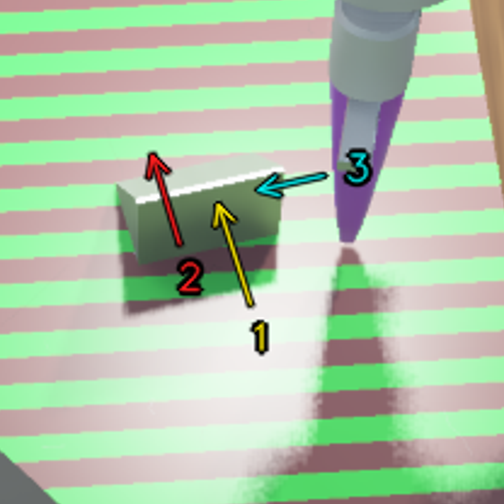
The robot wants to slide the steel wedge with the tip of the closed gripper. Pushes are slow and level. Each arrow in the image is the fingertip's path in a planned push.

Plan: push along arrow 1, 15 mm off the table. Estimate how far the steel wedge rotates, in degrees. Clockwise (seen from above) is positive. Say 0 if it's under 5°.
-28
